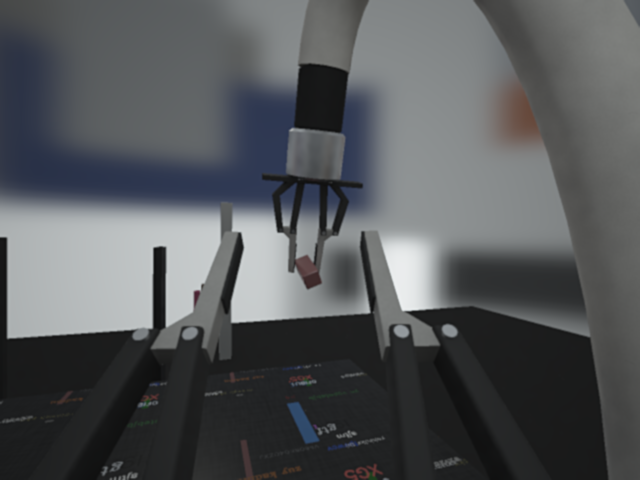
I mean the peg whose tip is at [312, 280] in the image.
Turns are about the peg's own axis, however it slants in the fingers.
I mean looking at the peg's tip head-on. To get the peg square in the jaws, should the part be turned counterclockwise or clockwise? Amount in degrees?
clockwise, 23°
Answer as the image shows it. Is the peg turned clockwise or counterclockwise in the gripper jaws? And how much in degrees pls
counterclockwise, 23°
